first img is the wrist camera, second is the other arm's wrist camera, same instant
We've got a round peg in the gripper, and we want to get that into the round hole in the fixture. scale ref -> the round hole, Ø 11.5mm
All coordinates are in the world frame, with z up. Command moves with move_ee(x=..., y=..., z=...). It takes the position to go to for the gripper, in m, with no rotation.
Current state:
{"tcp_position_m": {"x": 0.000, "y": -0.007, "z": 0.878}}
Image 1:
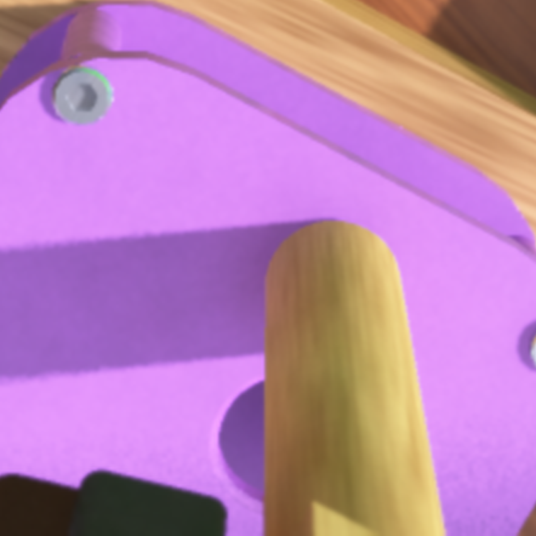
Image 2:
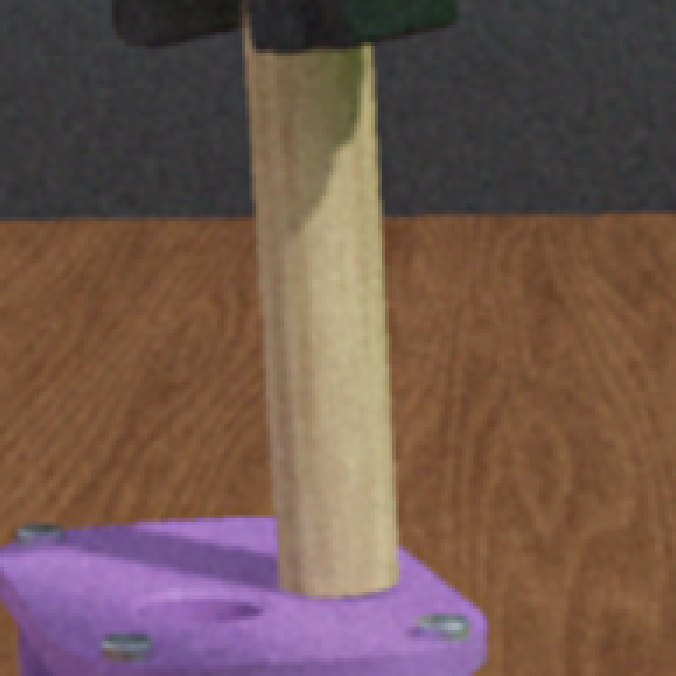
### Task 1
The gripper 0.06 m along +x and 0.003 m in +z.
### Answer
move_ee(x=0.060, y=-0.007, z=0.881)
